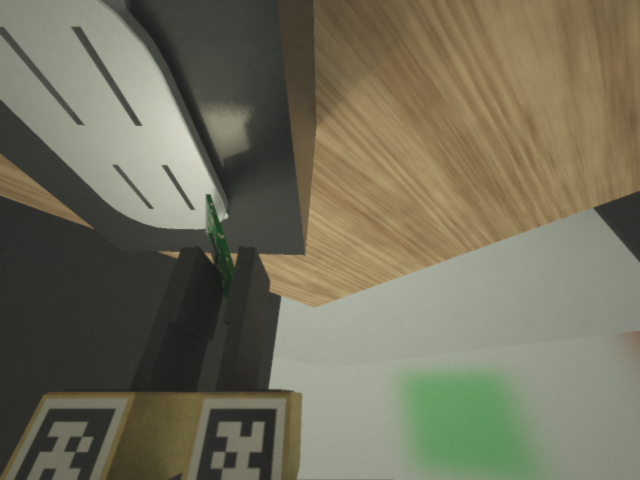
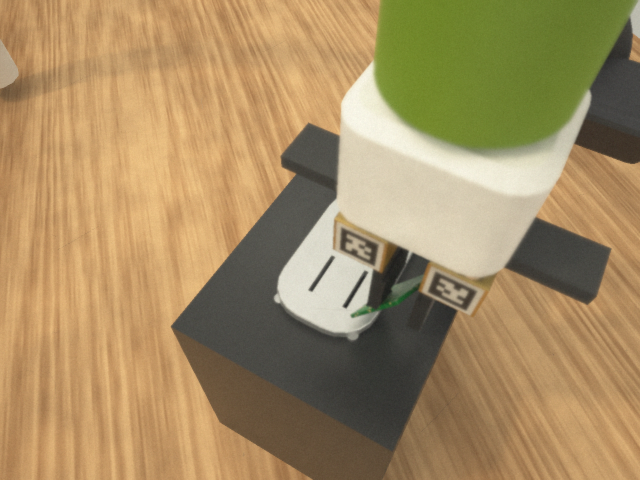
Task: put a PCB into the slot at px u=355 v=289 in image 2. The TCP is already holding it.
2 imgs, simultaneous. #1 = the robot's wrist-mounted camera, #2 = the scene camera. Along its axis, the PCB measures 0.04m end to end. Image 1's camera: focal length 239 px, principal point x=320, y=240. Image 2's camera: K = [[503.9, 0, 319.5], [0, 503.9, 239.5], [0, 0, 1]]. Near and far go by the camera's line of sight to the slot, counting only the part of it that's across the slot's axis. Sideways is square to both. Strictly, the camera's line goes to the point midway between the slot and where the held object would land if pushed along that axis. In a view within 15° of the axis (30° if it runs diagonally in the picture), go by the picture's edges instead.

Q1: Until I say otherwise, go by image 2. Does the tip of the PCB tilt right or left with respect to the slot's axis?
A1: Left

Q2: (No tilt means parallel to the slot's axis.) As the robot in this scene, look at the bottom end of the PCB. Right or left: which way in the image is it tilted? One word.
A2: left

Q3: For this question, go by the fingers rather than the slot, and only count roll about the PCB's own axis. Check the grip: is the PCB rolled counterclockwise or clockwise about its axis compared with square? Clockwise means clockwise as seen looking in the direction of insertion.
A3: Clockwise

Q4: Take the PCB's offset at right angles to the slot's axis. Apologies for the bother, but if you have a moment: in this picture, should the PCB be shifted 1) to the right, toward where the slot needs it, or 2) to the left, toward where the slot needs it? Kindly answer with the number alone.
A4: 2

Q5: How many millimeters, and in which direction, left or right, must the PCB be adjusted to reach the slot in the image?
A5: 6.5 mm, left

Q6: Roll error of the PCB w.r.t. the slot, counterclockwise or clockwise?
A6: Clockwise

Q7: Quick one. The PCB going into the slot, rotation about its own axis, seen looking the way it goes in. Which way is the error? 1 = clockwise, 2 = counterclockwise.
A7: 1

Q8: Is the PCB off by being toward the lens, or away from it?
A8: Toward the lens, 9.4 mm.

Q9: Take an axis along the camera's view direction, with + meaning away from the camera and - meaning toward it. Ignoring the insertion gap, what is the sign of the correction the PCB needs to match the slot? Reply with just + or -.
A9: +

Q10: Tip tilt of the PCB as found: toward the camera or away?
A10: As found, the tip is tilted 18° away from the camera.

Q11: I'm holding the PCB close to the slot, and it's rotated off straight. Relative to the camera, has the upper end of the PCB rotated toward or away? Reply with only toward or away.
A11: toward
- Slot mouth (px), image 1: x=180, y=189
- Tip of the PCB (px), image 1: x=207, y=213
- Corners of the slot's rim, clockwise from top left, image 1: x=161, y=164, x=167, y=165, x=195, y=210, x=190, y=209
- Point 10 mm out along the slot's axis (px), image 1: x=168, y=210
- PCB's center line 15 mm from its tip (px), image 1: x=217, y=246
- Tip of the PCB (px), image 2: x=369, y=303
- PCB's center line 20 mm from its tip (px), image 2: x=391, y=295
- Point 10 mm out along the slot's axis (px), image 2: x=357, y=276
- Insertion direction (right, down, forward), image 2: [0.00, 0.60, 0.80]
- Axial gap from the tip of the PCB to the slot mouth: 5.5 mm
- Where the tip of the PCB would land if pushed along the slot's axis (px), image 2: x=368, y=309
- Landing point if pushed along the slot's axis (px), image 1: x=212, y=203
